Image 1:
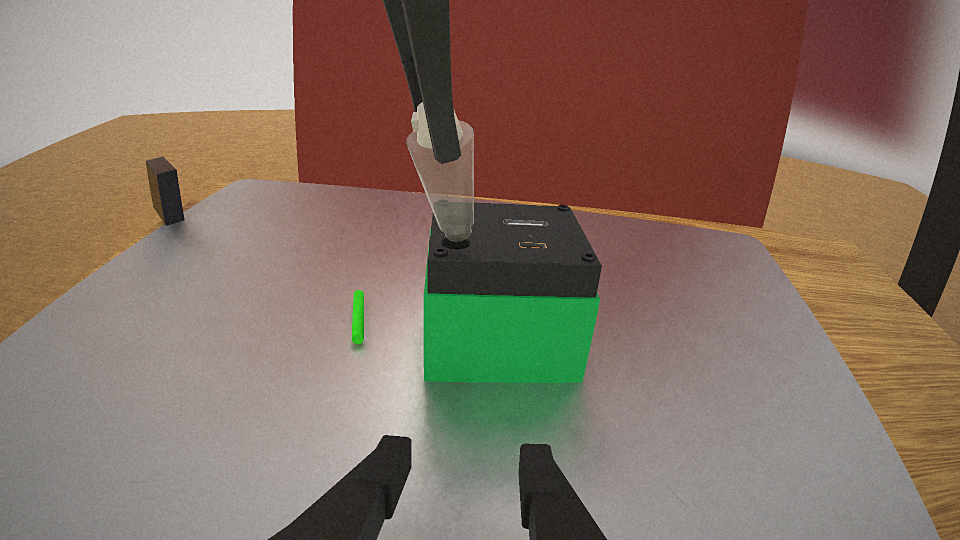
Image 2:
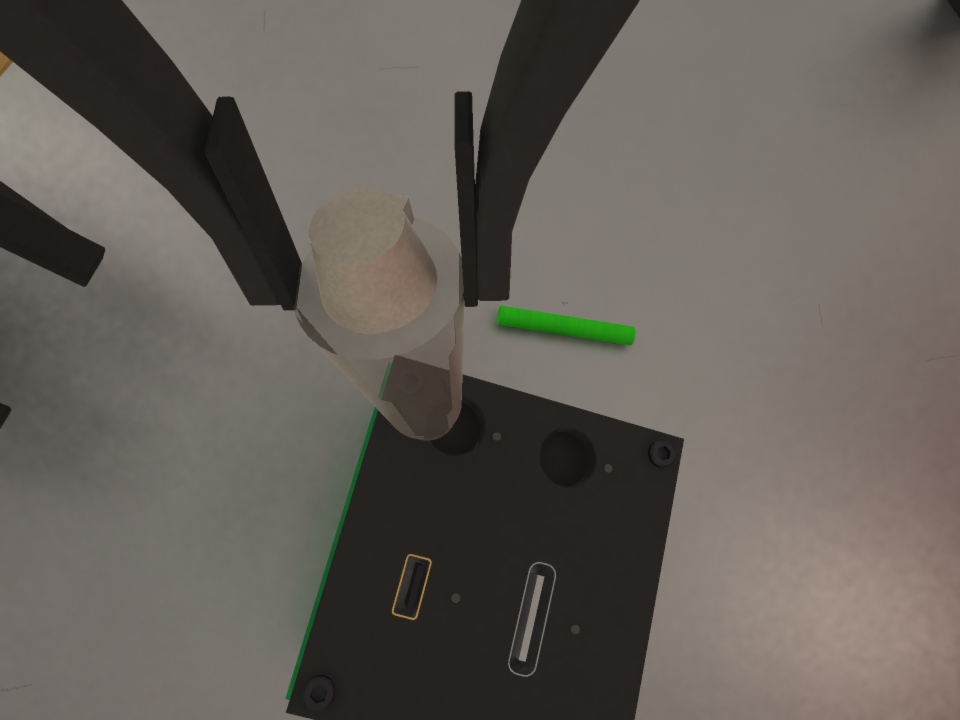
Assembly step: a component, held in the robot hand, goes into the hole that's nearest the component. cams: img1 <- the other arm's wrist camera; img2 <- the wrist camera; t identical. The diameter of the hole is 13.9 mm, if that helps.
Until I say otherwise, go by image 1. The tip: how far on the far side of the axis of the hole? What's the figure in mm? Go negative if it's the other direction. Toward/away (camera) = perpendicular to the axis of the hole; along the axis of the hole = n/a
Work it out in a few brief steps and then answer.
Tip at [458, 233], hole at [455, 242]
Gap along the axis ≈ 8.0 mm
Pushed straight in, it lands at [457, 249]
Its miss has a component of 6.3 px to the near side
Scale that way ≈ 0.91 px/mm
Offset = 6.3 / 0.91 = 6.9 mm
=> -6.9
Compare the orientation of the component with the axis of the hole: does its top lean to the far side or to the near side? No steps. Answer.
near side
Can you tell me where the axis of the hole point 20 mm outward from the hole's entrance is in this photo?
[457, 203]
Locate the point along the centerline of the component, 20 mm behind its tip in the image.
[451, 199]
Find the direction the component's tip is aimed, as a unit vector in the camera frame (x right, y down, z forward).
[0.12, 0.70, 0.71]
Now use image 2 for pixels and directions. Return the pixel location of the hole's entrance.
[455, 425]
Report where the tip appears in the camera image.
[429, 416]
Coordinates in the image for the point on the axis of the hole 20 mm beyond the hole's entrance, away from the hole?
[467, 411]
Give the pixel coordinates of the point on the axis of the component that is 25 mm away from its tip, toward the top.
[409, 363]
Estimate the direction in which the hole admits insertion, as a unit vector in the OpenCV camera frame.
[-0.15, 0.23, 0.96]
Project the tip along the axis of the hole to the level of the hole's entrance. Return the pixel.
[426, 421]
